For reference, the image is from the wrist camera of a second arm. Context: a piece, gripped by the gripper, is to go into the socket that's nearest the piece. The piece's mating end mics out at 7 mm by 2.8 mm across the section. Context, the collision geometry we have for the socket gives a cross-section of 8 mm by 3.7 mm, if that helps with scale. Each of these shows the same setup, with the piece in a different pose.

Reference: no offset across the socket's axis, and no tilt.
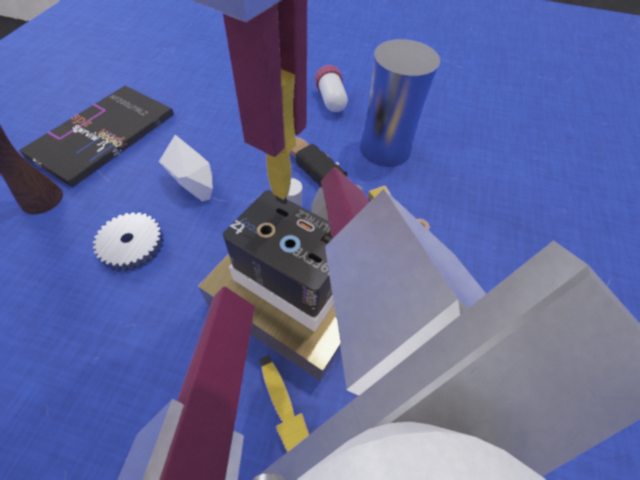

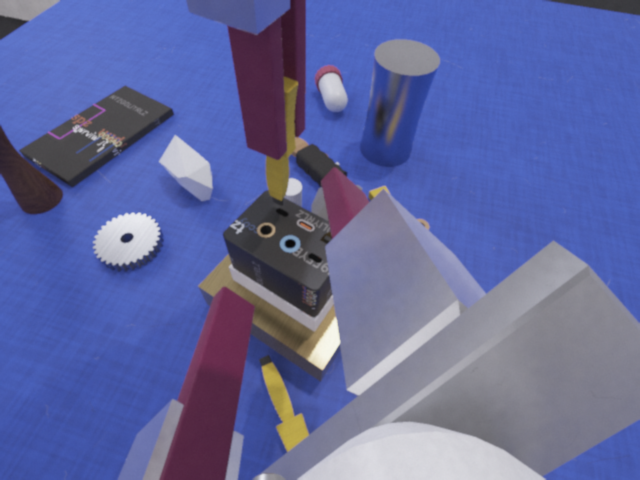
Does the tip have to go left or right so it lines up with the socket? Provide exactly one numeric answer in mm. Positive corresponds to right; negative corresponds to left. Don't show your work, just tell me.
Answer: +2

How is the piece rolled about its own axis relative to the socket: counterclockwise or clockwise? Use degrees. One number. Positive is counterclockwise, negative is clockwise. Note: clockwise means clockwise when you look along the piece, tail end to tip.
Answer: +5

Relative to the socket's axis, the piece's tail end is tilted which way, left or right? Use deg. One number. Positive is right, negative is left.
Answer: +2

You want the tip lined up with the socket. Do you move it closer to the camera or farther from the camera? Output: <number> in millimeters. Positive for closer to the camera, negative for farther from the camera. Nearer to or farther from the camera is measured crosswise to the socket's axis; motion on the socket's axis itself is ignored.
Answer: +3

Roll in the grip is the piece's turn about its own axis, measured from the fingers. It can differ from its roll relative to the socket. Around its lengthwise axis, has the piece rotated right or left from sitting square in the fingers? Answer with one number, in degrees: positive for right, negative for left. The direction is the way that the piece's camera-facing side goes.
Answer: 0

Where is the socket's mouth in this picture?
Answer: [282, 212]

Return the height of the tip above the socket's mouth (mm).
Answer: 5 mm

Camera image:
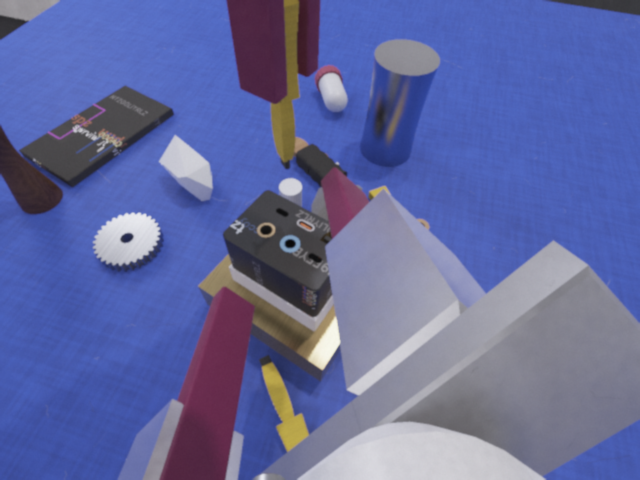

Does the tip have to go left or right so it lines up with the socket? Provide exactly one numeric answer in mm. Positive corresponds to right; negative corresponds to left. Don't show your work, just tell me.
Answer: -3

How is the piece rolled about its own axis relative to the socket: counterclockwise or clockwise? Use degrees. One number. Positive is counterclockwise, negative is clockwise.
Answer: -26

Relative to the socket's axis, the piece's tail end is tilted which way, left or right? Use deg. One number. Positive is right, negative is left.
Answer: 0

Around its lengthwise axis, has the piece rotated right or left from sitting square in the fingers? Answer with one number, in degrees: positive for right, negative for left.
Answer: -26

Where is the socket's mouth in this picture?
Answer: [282, 212]

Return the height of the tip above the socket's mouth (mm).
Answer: 36 mm
